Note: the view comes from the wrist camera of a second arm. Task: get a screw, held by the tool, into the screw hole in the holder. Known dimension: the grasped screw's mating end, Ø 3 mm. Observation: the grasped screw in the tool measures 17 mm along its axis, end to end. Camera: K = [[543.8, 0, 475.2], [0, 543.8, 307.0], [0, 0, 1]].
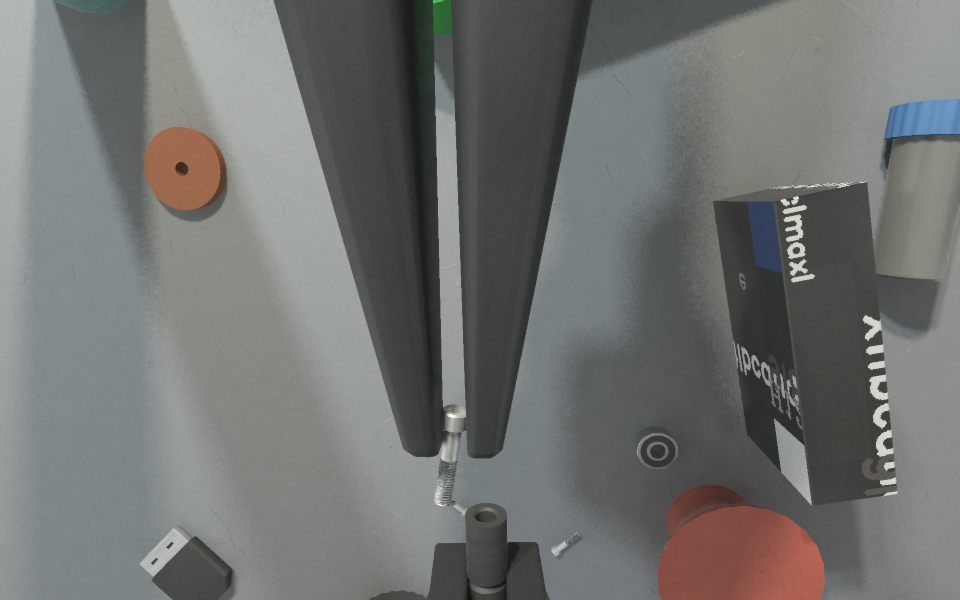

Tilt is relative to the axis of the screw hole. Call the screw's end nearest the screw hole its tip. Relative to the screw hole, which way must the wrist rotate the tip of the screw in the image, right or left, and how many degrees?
Right, 9 degrees

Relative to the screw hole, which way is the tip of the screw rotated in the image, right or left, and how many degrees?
Left, 9 degrees

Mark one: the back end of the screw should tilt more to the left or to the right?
left

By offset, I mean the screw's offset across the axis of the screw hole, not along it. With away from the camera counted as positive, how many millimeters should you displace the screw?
-2.6 mm

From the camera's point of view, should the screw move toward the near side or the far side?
Toward the near side.

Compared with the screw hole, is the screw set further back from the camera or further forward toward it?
Further back

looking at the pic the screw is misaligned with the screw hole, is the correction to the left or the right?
to the right

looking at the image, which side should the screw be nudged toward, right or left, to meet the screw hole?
right
